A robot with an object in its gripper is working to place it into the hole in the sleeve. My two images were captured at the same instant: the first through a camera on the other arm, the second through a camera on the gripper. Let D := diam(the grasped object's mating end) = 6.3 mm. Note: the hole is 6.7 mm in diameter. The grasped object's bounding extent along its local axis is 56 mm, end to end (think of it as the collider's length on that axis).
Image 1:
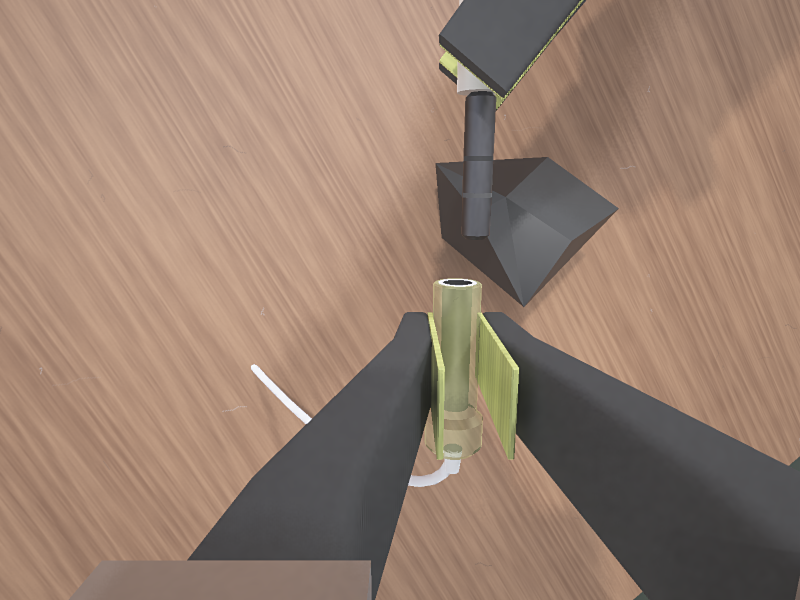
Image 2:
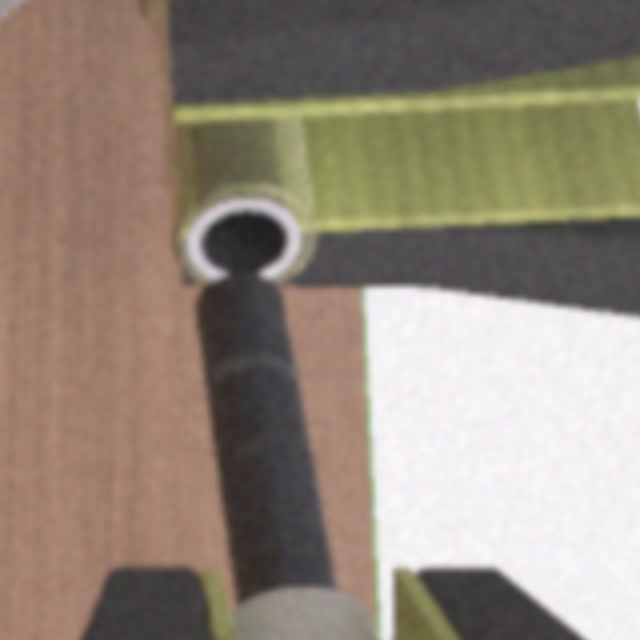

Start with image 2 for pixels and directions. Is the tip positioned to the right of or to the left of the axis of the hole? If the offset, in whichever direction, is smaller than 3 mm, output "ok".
ok
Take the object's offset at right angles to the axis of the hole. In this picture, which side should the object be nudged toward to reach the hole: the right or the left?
It should be nudged toward the right.
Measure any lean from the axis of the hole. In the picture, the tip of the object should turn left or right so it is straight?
right
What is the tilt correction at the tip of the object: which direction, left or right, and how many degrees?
Right, 2°
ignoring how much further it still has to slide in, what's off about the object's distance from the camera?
it's too close
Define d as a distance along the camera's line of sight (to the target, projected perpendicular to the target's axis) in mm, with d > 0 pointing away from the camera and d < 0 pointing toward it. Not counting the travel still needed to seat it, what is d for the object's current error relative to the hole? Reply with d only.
-3.9
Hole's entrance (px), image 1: (457, 282)
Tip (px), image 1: (475, 238)
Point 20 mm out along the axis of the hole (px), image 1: (460, 191)
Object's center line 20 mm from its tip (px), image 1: (479, 143)
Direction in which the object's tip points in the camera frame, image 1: [0.00, 0.96, 0.27]
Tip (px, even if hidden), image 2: (237, 295)
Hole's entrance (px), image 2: (244, 242)
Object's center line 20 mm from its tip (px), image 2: (272, 511)
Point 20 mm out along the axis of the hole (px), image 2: (265, 437)
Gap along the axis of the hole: 0.98 cm
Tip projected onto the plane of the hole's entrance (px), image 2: (228, 205)
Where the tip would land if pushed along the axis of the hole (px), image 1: (473, 281)
